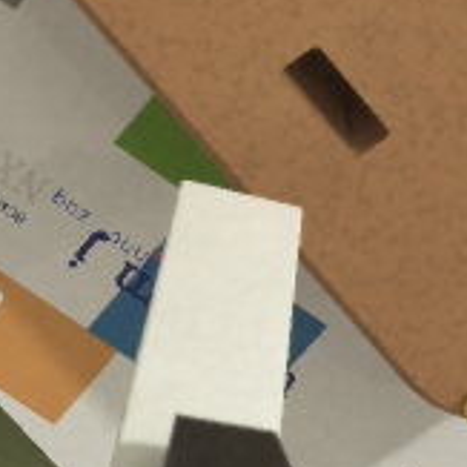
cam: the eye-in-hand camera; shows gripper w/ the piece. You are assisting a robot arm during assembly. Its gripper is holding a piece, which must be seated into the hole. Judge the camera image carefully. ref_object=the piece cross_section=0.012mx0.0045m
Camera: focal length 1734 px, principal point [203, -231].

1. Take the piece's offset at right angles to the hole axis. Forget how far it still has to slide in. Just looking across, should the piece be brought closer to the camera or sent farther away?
closer
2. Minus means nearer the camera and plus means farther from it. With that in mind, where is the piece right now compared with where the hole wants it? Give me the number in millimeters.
+7.3 mm
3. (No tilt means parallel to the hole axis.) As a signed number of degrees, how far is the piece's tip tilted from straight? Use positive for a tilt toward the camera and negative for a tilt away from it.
-2°
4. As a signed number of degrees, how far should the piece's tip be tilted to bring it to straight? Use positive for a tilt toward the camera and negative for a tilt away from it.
+2°
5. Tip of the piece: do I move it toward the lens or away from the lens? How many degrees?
Toward the lens, 2°
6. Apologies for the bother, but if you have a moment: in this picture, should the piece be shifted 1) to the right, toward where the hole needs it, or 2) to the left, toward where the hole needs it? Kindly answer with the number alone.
1
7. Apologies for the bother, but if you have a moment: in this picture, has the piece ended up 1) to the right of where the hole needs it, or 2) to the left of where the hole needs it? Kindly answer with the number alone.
2
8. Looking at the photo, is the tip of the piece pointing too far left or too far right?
It's pointing too far right.
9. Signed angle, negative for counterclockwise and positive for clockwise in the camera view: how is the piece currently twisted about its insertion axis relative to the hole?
-40°
